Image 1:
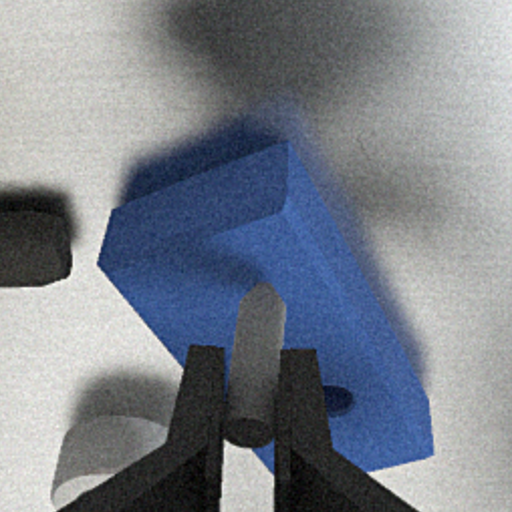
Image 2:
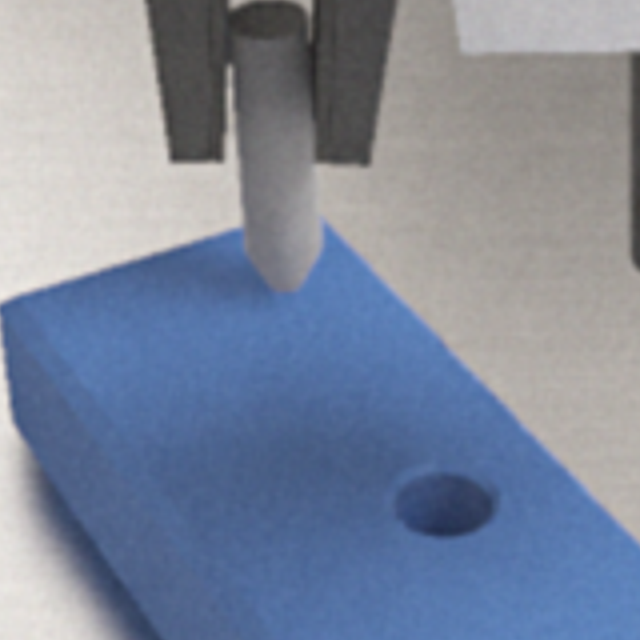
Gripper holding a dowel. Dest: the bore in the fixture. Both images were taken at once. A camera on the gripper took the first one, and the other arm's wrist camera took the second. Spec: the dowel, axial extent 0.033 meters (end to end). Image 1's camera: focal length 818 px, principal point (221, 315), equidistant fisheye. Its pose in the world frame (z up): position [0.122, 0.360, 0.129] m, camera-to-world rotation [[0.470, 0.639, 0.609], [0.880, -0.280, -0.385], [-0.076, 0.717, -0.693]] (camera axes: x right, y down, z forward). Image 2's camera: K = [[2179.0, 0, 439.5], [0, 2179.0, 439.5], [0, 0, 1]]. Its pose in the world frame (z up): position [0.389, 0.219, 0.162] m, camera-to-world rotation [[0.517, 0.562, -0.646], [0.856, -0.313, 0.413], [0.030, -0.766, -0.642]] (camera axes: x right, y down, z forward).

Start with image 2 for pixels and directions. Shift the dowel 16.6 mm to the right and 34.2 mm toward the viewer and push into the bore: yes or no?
No. Swing the dowel's rear end 2° to the right, pivoting on its tip. Then make that move, and slide it straight in.
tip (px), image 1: (264, 288)
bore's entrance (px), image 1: (330, 401)
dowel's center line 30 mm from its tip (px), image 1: (249, 418)
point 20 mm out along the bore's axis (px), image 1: (330, 478)
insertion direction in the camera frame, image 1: [0.08, -0.72, 0.69]
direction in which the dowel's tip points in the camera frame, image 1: [0.12, -0.72, 0.68]
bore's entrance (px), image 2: (443, 498)
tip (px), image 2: (286, 283)
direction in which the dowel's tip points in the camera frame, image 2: [0.01, 0.76, 0.65]
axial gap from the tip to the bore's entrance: 1.4 mm
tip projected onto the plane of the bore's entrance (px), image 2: (286, 293)
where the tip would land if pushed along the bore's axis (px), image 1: (264, 283)
